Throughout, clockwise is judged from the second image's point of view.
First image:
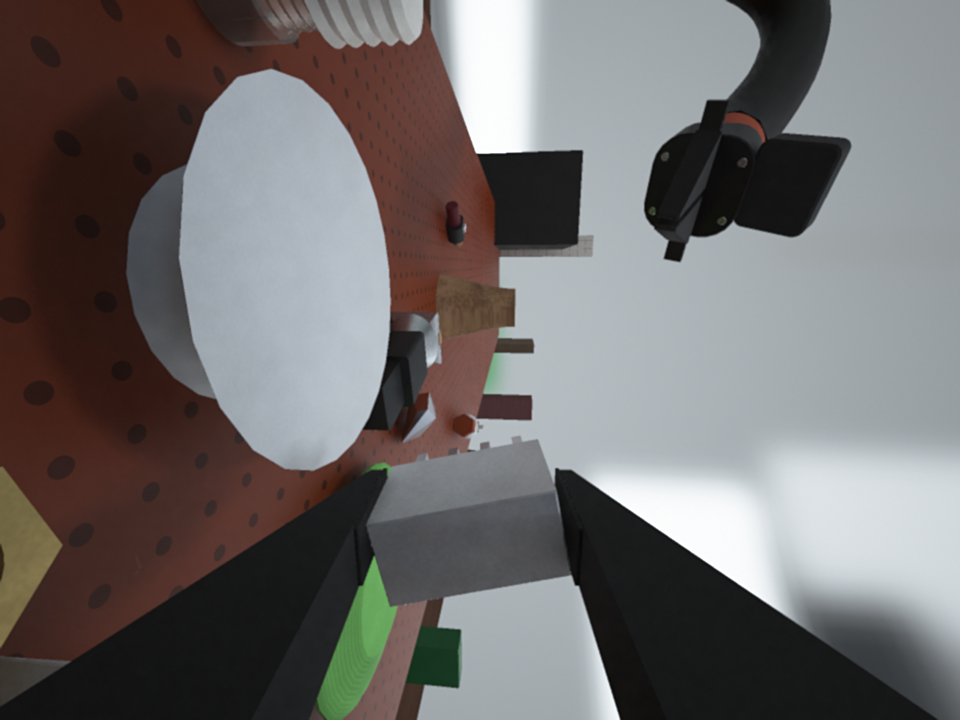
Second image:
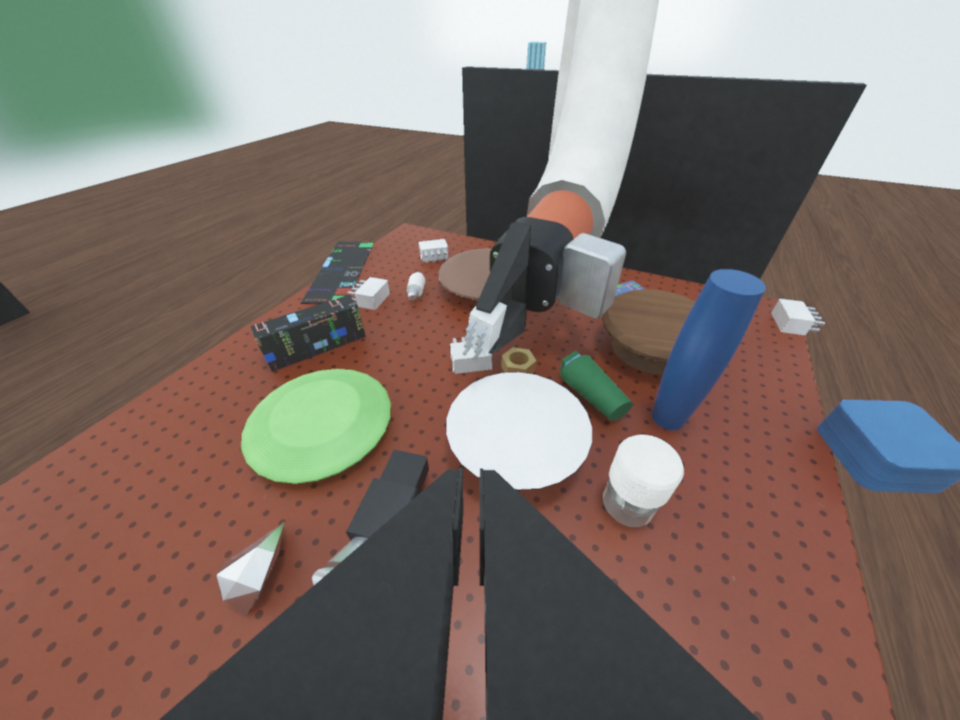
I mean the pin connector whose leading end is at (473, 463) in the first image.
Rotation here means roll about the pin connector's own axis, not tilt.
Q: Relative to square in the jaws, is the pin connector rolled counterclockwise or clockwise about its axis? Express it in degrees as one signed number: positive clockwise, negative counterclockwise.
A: 12
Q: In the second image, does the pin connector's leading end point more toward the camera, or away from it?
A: Toward
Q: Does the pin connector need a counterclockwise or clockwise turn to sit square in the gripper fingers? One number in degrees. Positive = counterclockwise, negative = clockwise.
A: 12
